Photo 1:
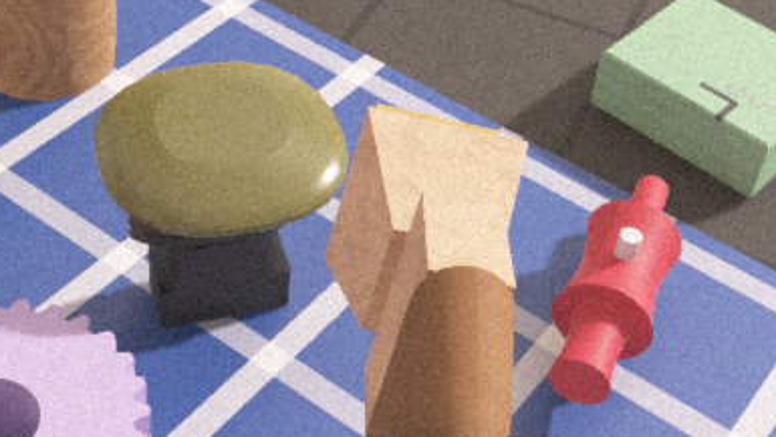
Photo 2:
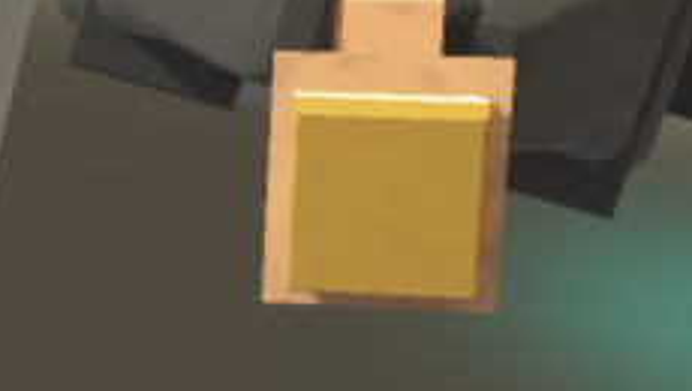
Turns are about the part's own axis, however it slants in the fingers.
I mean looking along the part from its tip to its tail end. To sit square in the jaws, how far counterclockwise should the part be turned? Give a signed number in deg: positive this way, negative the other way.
-14.3
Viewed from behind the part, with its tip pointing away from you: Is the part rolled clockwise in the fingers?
Yes
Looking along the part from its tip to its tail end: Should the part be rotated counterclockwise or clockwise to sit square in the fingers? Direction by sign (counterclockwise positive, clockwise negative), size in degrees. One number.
-14.3
